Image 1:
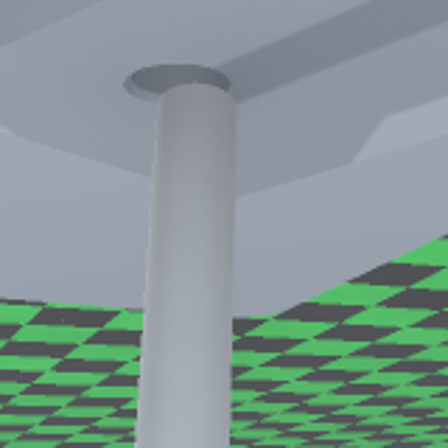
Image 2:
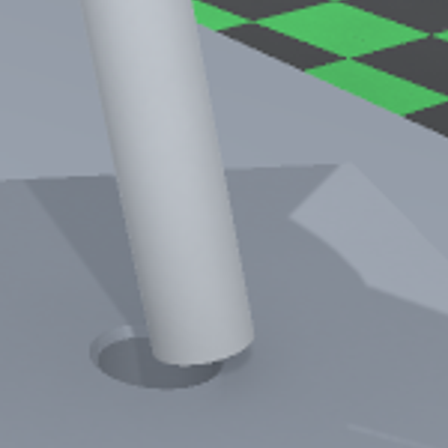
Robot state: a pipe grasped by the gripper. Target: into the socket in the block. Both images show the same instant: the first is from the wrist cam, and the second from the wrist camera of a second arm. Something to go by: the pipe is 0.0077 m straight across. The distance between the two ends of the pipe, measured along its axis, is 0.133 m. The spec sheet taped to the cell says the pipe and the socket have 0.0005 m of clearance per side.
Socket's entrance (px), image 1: [177, 84]
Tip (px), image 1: [197, 108]
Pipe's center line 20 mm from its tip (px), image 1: [189, 287]
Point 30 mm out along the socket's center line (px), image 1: [180, 401]
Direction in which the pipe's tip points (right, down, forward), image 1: [-0.01, -0.81, 0.59]
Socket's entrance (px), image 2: [155, 355]
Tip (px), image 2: [203, 342]
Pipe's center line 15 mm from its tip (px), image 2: [166, 154]
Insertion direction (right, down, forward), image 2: [-0.06, 0.89, 0.45]
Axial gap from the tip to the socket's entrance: 1 mm
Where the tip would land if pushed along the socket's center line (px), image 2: [201, 357]
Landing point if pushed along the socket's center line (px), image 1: [196, 96]
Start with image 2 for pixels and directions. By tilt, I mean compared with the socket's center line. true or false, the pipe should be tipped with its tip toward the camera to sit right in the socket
false
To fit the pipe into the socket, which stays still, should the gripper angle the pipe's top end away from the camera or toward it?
Angle the top end 4.0 degrees toward the camera.
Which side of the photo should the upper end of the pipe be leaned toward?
The right.
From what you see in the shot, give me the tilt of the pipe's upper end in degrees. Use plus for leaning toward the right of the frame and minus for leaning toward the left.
-15.9°
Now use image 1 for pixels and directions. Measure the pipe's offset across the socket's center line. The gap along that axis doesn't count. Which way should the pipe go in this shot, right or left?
It should go left.
